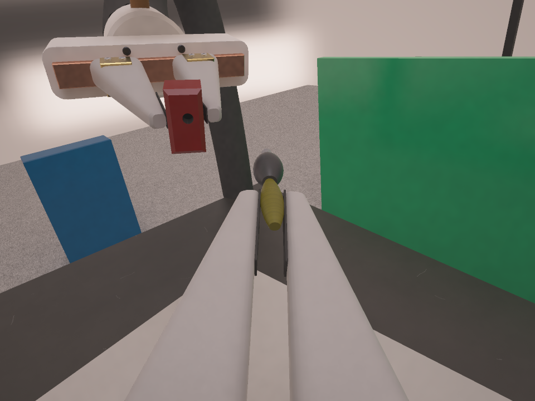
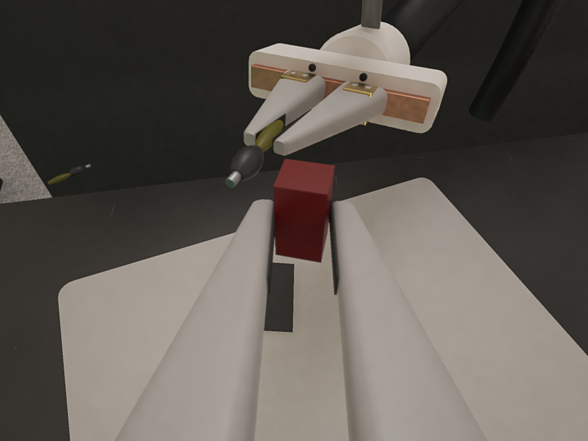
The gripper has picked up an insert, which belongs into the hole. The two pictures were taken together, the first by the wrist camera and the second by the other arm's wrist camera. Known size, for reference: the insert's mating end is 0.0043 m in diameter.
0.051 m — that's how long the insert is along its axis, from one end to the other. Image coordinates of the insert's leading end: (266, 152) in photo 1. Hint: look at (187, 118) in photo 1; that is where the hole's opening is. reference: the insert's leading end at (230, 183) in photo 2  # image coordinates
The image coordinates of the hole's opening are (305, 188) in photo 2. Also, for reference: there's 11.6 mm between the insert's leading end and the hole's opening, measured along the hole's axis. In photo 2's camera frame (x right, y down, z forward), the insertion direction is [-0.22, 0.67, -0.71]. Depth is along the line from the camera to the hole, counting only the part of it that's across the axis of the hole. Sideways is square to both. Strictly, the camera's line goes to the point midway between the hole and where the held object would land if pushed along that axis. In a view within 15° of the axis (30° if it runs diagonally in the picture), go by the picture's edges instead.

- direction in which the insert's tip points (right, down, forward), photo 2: [-0.36, 0.64, -0.68]
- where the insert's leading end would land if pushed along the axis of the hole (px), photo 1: (261, 141)
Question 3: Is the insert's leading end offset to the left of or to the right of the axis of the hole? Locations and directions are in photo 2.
left
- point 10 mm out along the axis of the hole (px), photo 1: (188, 127)
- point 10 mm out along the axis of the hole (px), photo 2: (311, 171)
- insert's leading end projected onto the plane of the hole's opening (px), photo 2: (219, 202)
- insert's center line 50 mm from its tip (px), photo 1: (274, 224)
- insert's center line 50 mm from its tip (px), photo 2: (279, 124)
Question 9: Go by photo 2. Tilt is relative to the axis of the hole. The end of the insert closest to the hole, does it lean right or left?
It leans left.
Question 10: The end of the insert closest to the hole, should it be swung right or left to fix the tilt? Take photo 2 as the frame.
It should be swung right.
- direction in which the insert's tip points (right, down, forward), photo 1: [-0.05, -0.56, 0.83]
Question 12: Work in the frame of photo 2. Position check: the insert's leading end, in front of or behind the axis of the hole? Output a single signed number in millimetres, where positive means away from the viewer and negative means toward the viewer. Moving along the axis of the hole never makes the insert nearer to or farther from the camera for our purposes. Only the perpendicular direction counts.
22.9
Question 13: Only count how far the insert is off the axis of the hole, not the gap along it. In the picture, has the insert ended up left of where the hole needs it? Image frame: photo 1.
No
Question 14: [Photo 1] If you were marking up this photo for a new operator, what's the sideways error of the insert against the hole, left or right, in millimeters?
Right, 28.7 mm
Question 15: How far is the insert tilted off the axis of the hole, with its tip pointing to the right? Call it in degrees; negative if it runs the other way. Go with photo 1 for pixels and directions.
8
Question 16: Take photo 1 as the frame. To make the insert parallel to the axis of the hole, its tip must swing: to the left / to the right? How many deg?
left, 8°
